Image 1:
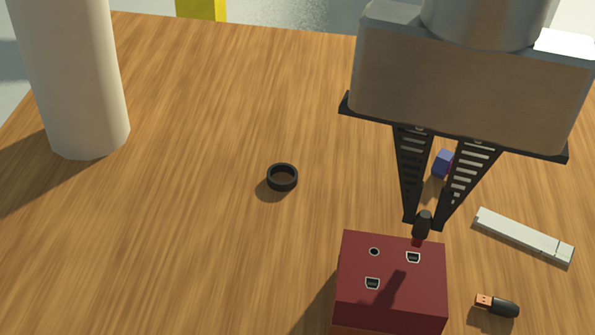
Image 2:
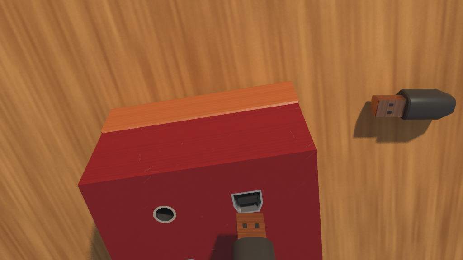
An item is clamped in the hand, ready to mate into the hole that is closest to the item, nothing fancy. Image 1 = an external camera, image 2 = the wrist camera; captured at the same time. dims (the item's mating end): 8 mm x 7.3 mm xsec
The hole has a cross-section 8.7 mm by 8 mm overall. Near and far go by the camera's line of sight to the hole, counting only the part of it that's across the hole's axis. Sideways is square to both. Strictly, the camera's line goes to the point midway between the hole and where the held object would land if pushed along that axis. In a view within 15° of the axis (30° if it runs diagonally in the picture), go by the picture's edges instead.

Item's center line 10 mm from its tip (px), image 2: (251, 245)
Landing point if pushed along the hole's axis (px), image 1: (412, 253)
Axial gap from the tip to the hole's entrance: 12.1 mm
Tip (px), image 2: (249, 221)
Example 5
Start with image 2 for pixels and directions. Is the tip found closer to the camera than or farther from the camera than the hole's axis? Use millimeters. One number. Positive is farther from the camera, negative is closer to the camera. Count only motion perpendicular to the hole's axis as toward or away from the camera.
-3.3
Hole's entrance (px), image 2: (247, 202)
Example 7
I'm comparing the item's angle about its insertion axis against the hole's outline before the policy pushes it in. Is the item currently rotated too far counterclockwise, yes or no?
No.
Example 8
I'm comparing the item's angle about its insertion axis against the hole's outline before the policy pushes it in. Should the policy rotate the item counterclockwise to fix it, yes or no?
Yes.
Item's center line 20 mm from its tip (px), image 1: (421, 226)
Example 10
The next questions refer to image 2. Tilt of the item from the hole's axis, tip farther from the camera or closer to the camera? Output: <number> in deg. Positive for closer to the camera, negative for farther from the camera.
0
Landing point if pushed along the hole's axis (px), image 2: (246, 195)
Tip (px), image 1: (416, 243)
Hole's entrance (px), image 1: (413, 257)
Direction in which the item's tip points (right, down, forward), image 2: [-0.04, -0.52, 0.86]
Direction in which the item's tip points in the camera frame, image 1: [-0.05, 0.71, 0.70]
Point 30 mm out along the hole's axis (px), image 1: (421, 231)
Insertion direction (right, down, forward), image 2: [-0.04, -0.52, 0.86]
